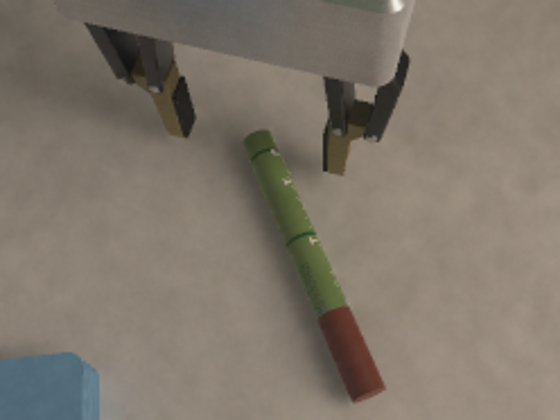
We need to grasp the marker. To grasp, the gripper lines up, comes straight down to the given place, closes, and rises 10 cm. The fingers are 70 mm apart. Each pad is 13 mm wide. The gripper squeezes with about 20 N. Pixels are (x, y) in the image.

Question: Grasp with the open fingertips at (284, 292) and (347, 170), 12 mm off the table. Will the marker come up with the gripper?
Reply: No.
